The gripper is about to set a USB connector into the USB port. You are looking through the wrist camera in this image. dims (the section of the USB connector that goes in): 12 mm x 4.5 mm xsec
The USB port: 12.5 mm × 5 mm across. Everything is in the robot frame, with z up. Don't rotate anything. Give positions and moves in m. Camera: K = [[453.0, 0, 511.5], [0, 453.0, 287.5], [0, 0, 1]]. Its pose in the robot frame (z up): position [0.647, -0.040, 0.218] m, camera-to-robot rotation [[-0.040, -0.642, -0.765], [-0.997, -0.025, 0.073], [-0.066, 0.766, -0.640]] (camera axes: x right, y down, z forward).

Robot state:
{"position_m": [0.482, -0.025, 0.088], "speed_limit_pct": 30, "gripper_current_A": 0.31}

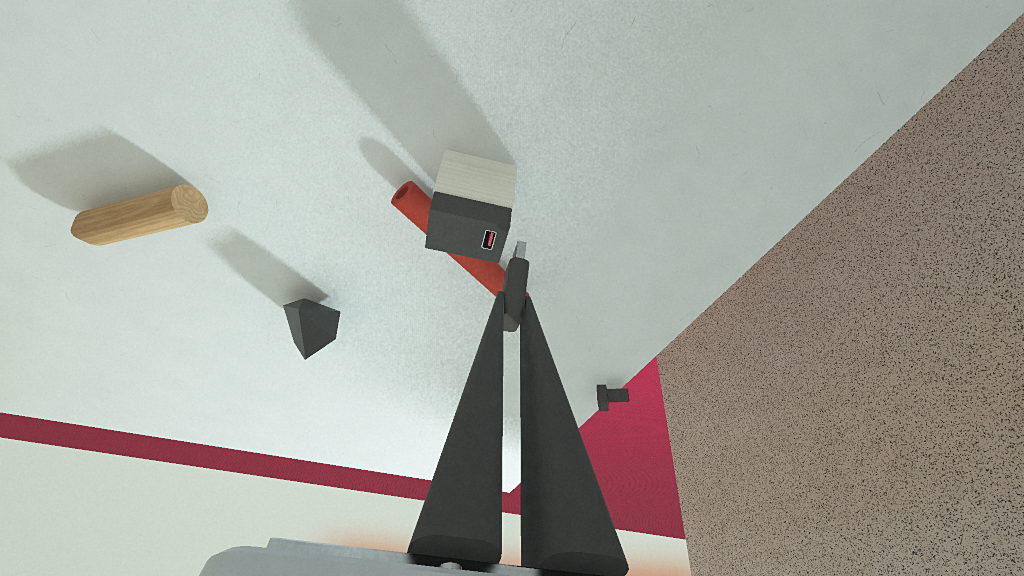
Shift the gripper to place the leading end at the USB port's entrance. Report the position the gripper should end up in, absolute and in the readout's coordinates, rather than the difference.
[0.481, -0.009, 0.081]
